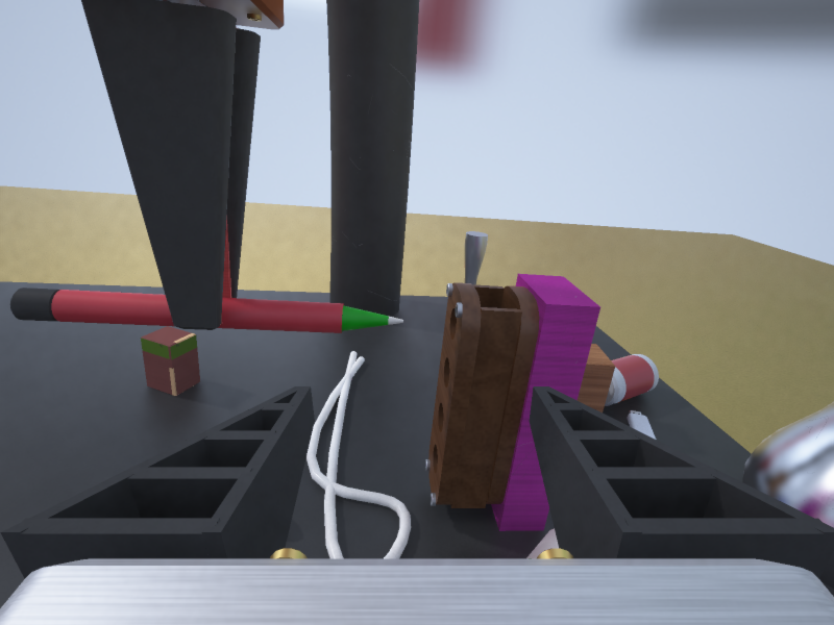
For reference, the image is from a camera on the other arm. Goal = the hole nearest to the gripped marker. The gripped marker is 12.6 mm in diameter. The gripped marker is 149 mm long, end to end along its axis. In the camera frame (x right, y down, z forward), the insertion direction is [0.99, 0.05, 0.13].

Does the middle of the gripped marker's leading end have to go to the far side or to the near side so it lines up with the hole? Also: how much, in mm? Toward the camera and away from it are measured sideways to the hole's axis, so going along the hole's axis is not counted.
Unclear from this view: probably between 8.0 mm to the near side and 2.0 mm to the far side. A closer look or another angle would help.

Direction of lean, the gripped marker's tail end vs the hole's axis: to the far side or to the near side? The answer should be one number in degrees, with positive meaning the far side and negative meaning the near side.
0
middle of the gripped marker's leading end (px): (403, 321)
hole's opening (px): (453, 323)
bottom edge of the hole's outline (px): (452, 339)
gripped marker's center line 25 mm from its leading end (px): (344, 318)
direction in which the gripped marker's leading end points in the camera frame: [0.99, 0.05, 0.13]
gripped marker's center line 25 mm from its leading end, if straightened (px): (344, 318)
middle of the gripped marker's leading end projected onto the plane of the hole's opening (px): (453, 323)
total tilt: 0 deg
